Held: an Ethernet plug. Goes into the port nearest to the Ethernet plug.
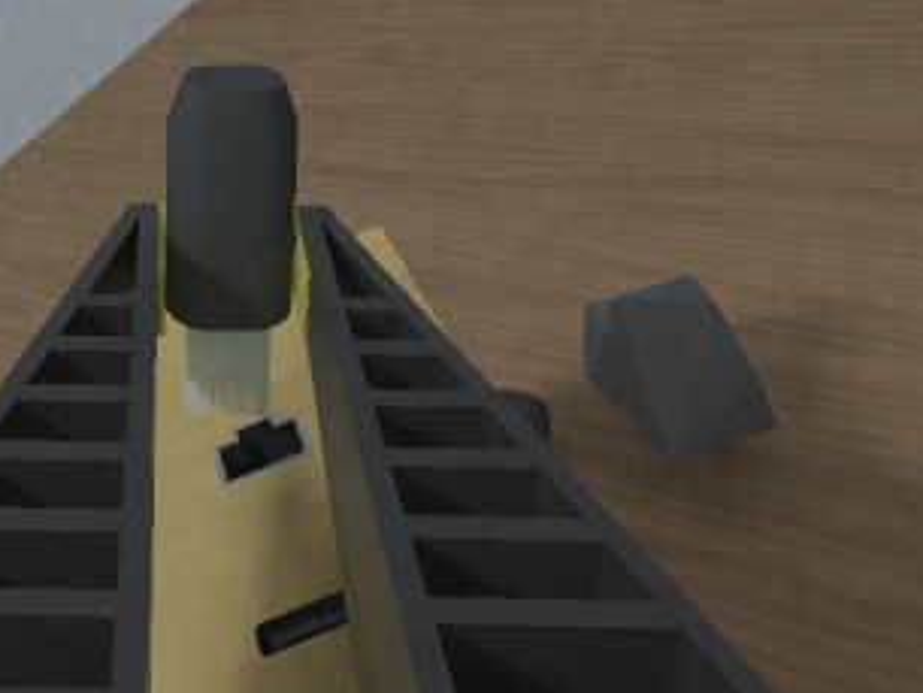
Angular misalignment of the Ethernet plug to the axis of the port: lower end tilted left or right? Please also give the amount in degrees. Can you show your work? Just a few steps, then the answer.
Lower end at (225, 400)
30 mm back along its center line: (230, 211)
If it were straight, that would be at (151, 228)
The difference has a component of 78.6 px right
At about 7.38 px/mm, that's 78.6 / 7.38 = 10.7 mm
Its top leans asin(10.7 / 30) = 21° that way, so its lower end points left
Answer: left, 21 degrees
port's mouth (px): (261, 450)
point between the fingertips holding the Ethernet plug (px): (227, 232)
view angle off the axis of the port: 50 degrees
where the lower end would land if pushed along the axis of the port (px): (248, 453)
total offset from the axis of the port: 1.9 mm
